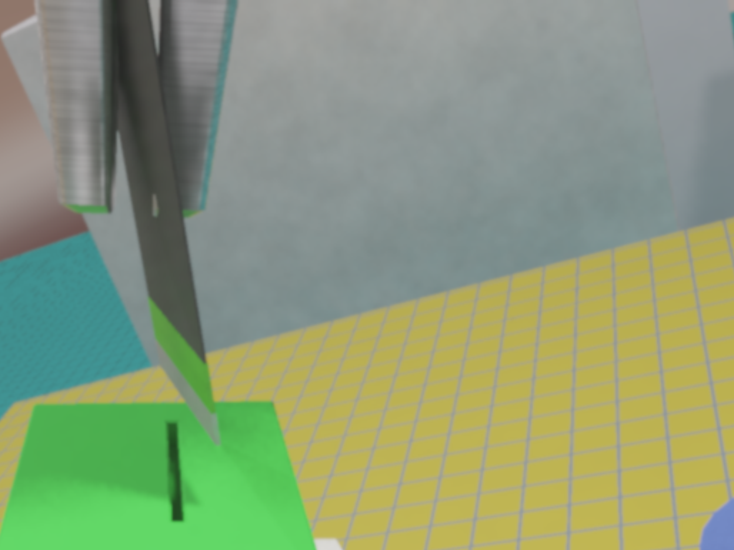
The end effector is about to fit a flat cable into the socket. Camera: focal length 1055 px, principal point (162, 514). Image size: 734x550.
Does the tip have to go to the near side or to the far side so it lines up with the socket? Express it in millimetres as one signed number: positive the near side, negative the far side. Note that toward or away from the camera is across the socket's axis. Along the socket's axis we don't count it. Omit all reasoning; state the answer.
+1
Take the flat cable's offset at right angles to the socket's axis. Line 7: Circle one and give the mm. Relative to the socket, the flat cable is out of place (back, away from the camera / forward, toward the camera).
Back, away from the camera, 1 mm
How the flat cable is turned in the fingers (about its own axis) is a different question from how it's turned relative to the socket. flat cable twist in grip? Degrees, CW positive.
-15.5°
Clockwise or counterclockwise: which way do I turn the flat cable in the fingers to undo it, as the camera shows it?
clockwise
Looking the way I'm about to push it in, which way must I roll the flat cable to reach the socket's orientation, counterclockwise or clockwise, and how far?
Clockwise, 11.8°.
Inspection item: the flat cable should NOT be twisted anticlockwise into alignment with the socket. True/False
True
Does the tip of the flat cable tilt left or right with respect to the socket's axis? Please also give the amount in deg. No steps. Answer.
right, 9.2 degrees
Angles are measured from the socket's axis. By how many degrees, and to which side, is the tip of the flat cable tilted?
9.2° to the right
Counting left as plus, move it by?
2 mm
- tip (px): (187, 401)
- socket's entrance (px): (175, 465)
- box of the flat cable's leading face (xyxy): [161, 366, 219, 444]
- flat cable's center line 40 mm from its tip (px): (129, 63)
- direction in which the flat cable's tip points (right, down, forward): [0.17, 0.87, 0.47]
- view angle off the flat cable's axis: 67.9 degrees
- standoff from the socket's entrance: 8 mm
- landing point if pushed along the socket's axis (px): (187, 461)
